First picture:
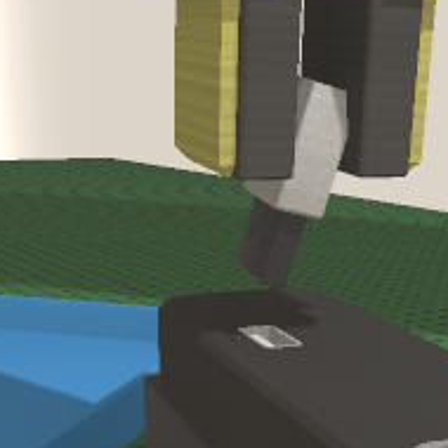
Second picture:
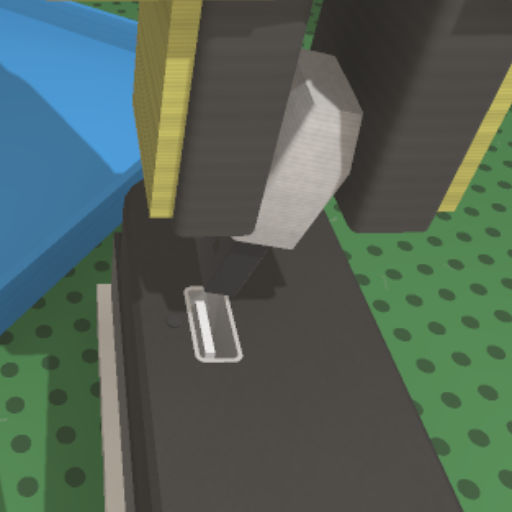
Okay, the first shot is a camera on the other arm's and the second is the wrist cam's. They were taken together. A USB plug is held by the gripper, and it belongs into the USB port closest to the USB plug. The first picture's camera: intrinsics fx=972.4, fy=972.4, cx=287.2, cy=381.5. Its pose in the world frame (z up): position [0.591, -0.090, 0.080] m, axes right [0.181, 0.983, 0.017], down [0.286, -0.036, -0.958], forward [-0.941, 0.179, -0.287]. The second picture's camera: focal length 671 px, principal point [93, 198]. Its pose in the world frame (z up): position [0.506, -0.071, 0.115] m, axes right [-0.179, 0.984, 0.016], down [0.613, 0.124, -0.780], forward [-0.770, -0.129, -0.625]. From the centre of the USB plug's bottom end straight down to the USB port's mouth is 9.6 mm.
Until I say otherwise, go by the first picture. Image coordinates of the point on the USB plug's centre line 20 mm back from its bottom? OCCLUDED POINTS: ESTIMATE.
[295, 153]
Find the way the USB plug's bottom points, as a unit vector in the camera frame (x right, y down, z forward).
[-0.29, 0.91, 0.30]
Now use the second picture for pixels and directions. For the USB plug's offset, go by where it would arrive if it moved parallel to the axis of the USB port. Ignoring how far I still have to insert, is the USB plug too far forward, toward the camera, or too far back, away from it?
It's too far back.
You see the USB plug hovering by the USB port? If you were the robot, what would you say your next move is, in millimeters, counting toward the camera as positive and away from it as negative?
+2.6 mm
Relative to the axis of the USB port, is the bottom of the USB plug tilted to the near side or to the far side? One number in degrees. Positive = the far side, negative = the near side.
3
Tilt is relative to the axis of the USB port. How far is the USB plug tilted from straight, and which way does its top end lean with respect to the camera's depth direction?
3 degrees, top end toward the camera
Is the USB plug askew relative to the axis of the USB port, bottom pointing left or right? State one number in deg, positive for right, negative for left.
-16
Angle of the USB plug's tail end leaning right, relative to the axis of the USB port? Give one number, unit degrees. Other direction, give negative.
16
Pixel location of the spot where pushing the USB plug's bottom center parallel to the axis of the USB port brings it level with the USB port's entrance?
[204, 307]
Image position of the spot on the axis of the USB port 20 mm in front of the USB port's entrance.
[232, 215]
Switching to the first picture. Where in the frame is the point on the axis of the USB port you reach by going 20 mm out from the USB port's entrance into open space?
[270, 212]
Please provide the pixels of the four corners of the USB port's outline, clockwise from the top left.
[240, 328], [270, 326], [299, 344], [268, 347]
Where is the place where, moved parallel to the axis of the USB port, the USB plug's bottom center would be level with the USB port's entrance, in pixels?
[259, 332]
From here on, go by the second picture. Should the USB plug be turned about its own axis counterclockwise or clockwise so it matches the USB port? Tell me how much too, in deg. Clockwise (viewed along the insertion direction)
1° clockwise
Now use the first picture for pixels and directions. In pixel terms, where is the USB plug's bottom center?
[259, 274]
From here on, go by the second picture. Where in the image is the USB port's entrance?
[211, 322]
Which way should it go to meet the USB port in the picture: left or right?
Right
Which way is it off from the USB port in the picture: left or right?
Left
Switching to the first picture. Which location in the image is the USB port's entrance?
[269, 336]
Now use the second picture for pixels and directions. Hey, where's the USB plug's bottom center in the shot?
[212, 259]
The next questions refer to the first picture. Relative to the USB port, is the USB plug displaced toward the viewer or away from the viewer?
Away from the viewer
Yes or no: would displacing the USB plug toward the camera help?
Yes
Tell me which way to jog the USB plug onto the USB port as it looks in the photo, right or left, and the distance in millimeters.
Right, 1.7 millimeters
